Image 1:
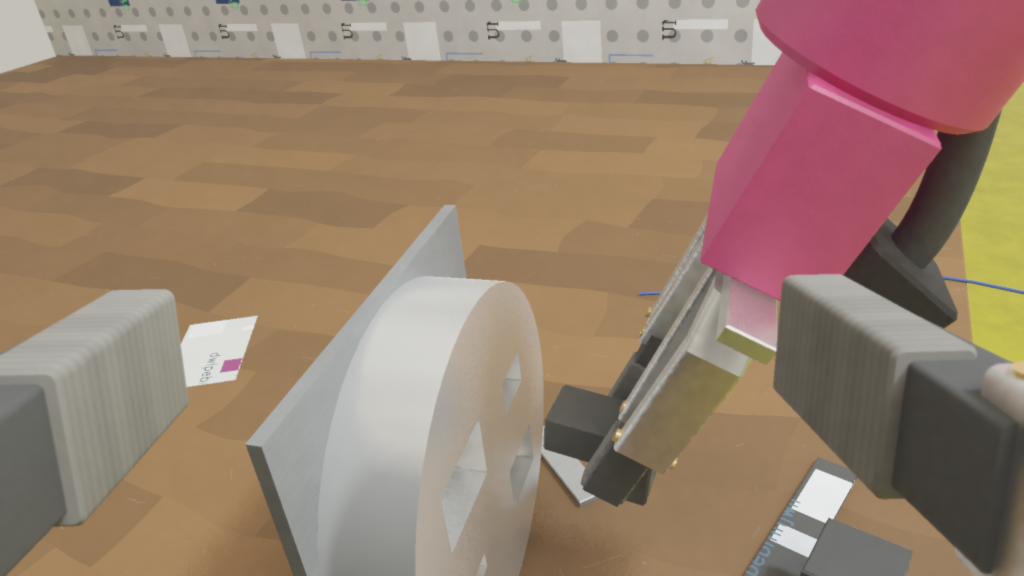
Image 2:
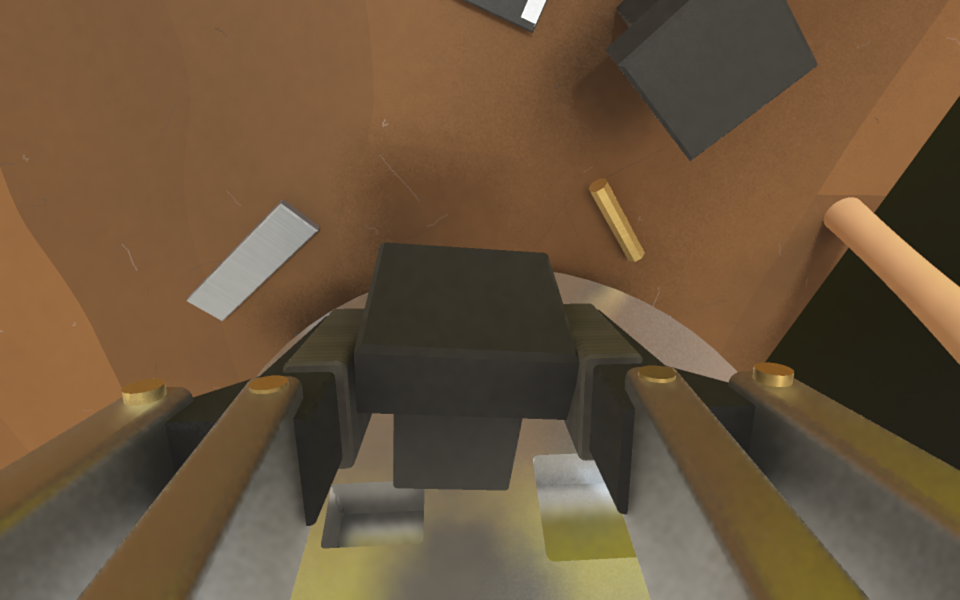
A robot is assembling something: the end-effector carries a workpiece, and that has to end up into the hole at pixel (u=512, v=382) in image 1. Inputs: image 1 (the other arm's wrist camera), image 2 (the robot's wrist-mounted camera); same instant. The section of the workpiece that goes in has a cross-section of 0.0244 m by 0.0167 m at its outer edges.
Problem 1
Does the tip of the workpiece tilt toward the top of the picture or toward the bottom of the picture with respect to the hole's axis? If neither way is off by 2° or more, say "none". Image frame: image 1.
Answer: Up
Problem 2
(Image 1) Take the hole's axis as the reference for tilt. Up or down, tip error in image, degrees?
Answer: Up 9°
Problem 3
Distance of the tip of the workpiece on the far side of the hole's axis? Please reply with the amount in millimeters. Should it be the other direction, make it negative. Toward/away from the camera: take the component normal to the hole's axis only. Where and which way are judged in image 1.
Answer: -16
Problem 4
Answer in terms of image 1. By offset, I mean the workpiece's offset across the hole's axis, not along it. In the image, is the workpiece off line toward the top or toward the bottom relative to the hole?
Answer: Toward the bottom
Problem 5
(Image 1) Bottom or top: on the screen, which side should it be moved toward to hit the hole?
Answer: top
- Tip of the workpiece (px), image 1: x=553, y=415
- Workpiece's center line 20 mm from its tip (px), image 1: x=599, y=428
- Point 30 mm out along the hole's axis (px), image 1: x=578, y=389
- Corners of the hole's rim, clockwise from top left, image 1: x=518, y=351, x=521, y=380, x=506, y=415, x=502, y=384
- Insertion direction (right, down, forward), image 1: [-0.95, -0.06, 0.29]
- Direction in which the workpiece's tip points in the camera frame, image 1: [-0.93, -0.22, 0.31]
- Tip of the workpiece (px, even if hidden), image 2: x=451, y=460
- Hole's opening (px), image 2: x=375, y=512
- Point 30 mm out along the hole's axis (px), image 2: x=357, y=444
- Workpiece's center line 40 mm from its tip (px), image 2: x=465, y=315
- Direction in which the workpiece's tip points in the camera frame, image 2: [-0.10, 0.82, 0.56]
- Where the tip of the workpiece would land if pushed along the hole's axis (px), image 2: x=454, y=512
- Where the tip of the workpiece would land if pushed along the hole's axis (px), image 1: x=498, y=409
